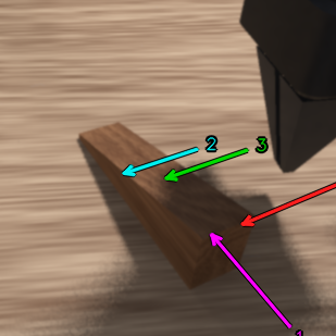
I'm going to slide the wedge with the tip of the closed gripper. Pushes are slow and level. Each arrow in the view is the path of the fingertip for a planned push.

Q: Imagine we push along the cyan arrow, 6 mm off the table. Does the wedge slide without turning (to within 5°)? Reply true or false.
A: false

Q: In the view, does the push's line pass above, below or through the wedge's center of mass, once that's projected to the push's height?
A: Above it

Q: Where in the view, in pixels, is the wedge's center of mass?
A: (166, 198)

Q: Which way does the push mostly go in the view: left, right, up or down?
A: left

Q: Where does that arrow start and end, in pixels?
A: From (196, 149) to (124, 173)
